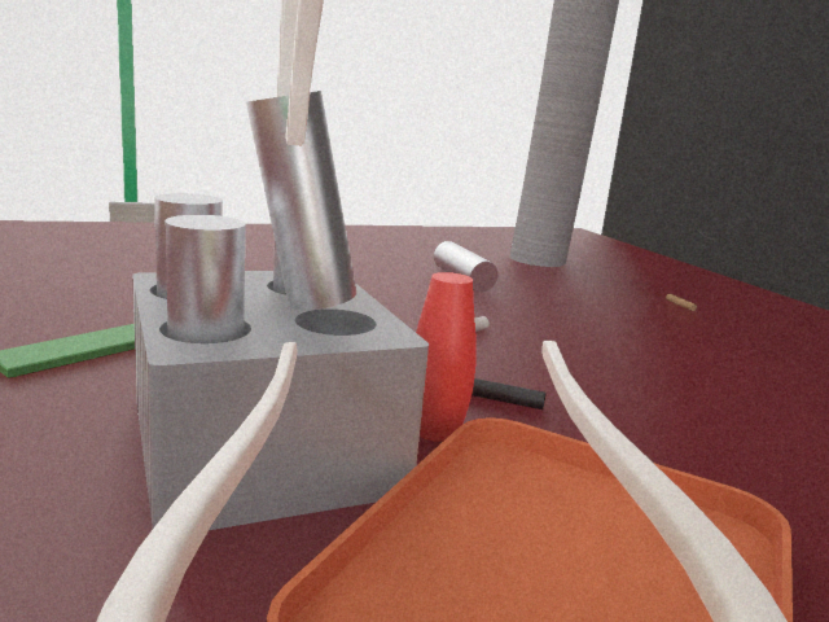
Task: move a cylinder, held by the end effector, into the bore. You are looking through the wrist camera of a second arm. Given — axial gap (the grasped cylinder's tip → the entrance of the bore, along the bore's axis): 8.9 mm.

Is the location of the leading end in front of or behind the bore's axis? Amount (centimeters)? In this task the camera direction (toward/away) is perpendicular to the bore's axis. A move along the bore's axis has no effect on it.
in front, 0.18 cm
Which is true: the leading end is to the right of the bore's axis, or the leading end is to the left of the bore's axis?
left
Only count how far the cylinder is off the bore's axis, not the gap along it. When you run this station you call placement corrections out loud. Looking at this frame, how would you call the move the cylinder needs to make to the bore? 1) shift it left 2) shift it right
2
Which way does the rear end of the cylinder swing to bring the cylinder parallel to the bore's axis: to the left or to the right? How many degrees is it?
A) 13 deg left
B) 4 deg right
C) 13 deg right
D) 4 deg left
C
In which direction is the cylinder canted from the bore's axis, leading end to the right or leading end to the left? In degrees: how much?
right, 13 deg
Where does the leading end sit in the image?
(322, 298)
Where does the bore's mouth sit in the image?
(336, 321)
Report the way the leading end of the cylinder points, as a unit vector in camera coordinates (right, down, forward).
[0.14, 0.94, 0.32]
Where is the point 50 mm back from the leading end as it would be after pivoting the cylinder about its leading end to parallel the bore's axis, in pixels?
(330, 152)
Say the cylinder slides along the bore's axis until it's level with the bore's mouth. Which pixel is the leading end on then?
(321, 322)
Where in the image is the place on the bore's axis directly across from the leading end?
(337, 297)
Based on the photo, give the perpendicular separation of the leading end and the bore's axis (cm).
0.54 cm
